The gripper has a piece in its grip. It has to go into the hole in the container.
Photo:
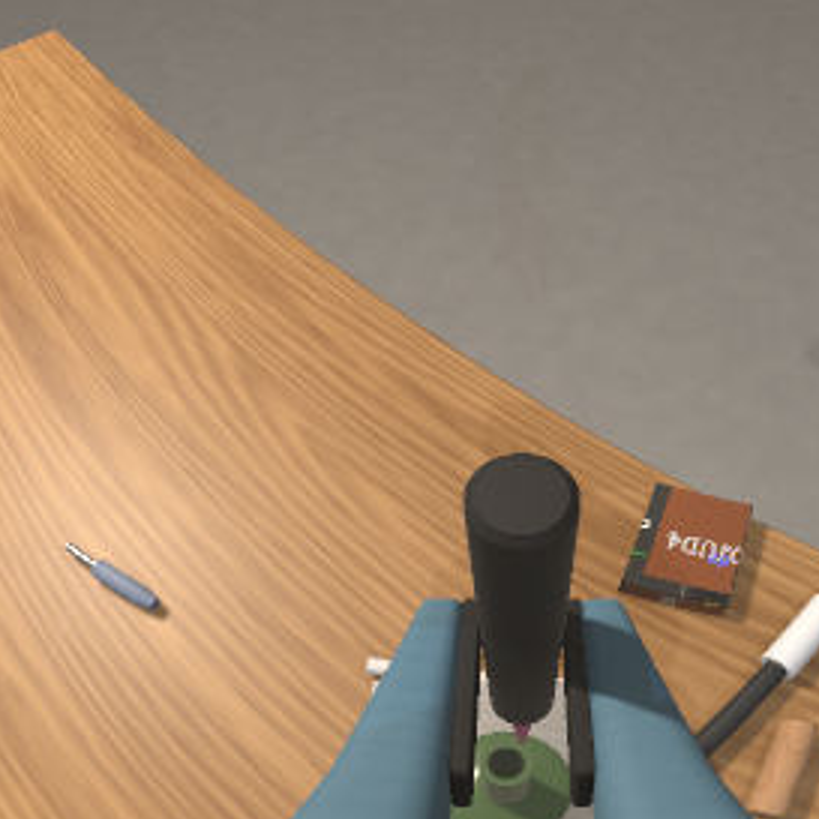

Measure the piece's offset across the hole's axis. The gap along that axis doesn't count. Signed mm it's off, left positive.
-3.1 mm
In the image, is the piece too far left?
No
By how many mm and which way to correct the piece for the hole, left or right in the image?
3.1 mm left
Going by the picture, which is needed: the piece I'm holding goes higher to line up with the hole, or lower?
lower
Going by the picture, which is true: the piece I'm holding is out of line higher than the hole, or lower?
higher
